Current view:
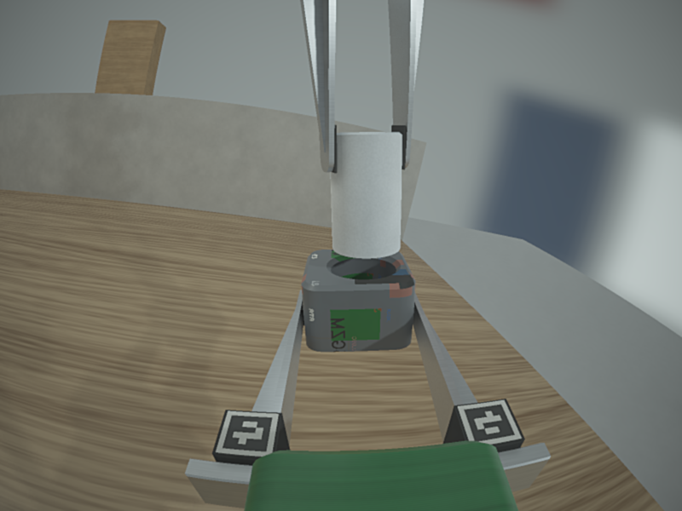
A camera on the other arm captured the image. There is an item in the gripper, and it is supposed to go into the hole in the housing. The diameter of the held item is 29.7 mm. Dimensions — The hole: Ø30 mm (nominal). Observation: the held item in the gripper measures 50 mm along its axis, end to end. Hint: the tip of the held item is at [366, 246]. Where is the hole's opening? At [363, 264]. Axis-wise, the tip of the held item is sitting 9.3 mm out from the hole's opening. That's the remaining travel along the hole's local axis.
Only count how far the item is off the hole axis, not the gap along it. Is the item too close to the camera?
Yes.
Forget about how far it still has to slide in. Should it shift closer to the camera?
No
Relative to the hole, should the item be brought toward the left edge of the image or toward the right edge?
It should be brought toward the left edge.
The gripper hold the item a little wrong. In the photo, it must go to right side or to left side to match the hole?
Left side
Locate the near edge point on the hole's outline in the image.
[363, 277]
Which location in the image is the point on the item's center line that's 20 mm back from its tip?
[366, 202]
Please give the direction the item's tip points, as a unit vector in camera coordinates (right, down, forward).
[0.02, 0.94, 0.33]
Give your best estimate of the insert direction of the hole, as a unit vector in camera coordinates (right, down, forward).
[0.02, 0.94, 0.33]
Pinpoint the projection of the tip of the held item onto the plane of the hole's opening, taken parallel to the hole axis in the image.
[366, 266]
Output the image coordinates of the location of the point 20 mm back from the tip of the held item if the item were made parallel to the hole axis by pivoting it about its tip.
[366, 202]
